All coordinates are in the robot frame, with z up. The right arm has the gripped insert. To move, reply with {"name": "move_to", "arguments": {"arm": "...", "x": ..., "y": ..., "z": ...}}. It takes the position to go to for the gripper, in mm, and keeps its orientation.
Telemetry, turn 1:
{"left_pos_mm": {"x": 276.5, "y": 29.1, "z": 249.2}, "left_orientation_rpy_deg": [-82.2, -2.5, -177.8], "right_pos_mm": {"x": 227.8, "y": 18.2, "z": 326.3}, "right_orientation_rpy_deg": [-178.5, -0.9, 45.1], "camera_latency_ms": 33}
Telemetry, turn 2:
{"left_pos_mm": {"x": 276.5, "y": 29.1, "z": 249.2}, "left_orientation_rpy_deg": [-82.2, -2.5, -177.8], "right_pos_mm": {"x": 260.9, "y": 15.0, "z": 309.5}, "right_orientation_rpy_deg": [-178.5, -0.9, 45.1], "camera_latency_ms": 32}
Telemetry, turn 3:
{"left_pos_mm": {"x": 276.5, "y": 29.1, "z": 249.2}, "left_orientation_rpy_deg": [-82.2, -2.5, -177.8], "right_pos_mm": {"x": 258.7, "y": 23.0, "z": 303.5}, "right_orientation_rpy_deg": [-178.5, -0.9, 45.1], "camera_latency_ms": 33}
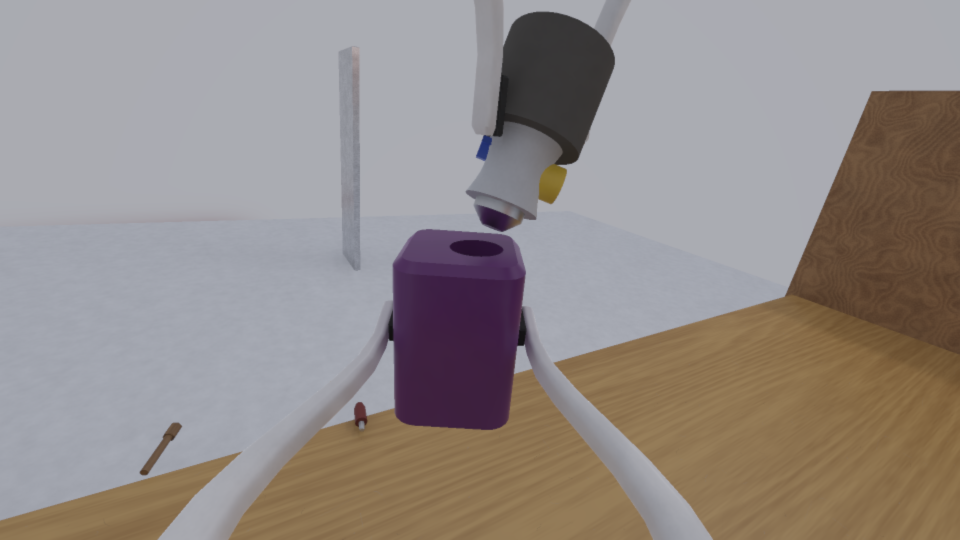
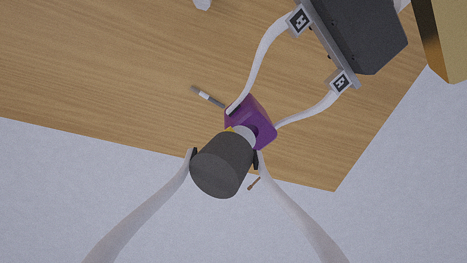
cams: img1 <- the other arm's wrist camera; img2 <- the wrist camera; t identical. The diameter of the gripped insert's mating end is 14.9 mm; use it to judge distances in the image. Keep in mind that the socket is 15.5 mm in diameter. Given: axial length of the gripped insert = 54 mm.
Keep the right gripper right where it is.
{"name": "move_to", "arguments": {"arm": "right", "x": 258.7, "y": 23.0, "z": 303.5}}
